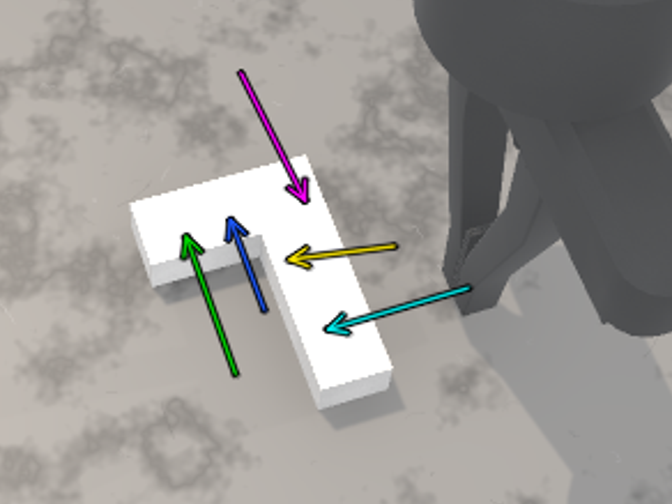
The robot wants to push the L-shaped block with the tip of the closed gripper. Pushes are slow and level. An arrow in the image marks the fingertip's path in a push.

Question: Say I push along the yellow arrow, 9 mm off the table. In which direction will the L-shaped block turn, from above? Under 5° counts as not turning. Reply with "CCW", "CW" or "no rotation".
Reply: no rotation
